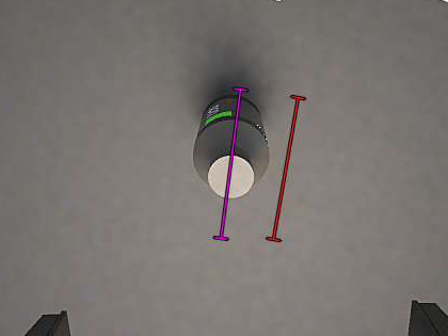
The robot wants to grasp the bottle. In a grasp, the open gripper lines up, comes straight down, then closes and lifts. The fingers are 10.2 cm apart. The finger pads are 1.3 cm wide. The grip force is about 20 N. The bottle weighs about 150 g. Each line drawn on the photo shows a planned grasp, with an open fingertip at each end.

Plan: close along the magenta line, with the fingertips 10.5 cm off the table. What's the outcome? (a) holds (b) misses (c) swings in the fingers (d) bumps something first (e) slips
a
